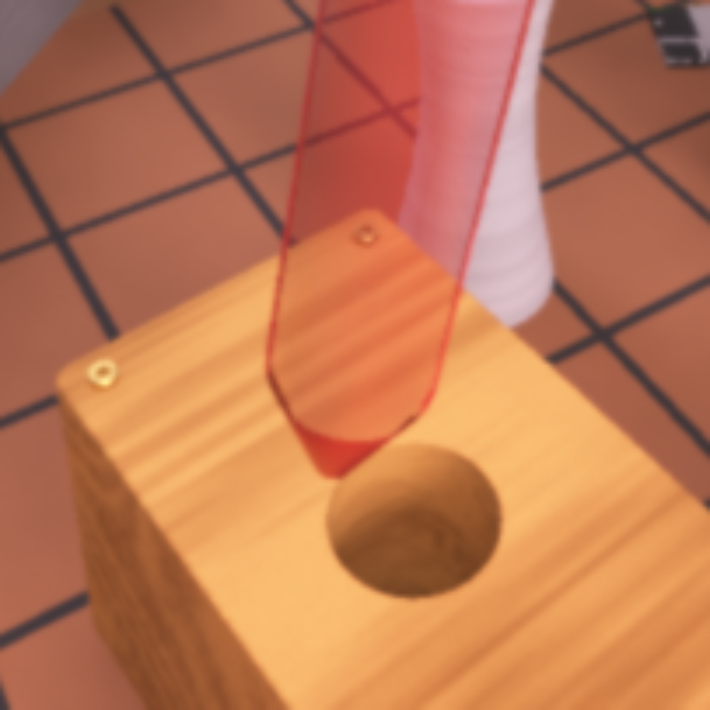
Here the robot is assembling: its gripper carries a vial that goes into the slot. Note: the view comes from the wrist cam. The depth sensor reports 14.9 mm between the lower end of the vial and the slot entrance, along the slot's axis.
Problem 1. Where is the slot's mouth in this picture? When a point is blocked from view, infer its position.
(414, 516)

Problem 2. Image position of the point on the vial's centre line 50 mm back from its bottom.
(394, 156)

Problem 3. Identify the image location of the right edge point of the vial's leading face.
(353, 462)

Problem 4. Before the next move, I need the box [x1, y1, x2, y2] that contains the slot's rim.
[325, 442, 502, 599]

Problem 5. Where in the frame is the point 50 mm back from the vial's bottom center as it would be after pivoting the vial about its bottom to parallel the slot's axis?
(327, 132)

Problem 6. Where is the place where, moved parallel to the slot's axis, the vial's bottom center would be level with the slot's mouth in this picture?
(334, 542)

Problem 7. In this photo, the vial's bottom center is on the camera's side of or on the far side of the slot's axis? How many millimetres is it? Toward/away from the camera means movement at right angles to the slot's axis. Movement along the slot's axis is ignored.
camera's side, 3.2 mm

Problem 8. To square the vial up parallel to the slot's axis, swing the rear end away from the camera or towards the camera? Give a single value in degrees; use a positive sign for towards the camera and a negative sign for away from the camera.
-4

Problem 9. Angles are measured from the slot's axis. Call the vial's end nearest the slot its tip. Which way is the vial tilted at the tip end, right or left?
Left

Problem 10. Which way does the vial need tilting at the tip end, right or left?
Right

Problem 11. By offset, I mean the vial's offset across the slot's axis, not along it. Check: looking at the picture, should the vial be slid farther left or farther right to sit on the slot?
Farther right

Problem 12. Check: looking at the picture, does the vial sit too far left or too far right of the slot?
Too far left
